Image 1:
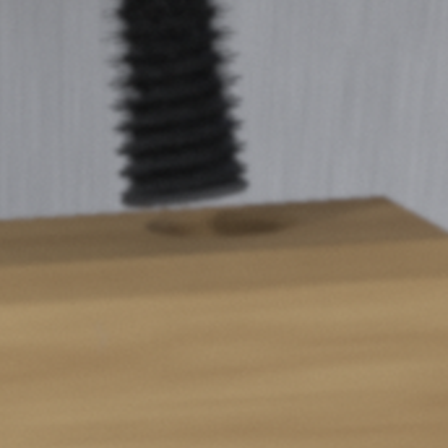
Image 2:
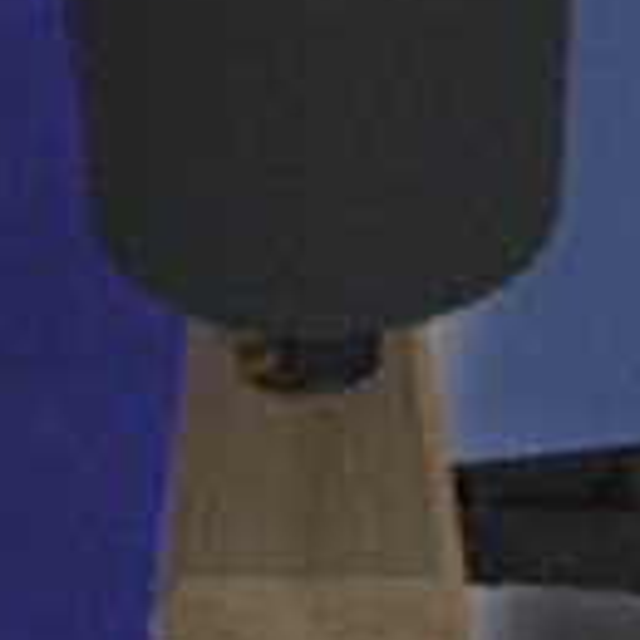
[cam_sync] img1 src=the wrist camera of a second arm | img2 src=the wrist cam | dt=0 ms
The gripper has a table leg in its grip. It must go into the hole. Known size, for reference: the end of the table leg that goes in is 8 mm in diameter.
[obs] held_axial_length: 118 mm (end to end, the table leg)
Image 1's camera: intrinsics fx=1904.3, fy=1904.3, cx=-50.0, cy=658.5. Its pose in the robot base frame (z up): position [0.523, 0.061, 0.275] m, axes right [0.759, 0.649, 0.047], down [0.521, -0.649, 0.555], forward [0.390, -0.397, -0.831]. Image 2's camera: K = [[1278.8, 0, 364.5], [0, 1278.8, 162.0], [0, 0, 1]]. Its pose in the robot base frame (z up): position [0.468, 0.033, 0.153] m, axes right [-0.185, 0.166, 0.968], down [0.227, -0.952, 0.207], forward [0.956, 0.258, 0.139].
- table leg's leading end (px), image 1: (185, 197)
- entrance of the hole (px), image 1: (220, 223)
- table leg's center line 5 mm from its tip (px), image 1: (176, 110)
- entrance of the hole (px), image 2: (293, 357)
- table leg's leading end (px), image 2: (331, 357)
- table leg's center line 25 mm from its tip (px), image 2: (321, 68)
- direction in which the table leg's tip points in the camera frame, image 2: [0.01, 0.83, 0.56]
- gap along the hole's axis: 2.2 mm
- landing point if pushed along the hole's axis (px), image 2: (330, 380)
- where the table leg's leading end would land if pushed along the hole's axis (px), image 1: (185, 234)
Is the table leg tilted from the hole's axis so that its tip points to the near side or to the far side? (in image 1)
near side
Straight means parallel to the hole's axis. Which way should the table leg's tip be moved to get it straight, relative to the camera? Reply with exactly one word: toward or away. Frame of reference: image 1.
away
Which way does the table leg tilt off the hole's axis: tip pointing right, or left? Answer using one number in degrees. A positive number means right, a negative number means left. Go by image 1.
5
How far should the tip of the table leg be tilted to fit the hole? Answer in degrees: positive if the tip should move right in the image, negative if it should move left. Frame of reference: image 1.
-5°
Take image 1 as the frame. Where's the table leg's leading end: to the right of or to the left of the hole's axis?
left
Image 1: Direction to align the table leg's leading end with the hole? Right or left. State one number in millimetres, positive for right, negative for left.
2.1
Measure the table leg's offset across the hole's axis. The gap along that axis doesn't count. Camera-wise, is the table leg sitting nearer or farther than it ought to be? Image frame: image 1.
nearer
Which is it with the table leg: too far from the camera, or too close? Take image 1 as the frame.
Too close to the camera, 3.2 mm.
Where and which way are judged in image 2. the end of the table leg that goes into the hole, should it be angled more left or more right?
left
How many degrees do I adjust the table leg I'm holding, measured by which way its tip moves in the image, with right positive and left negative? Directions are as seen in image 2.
-3°
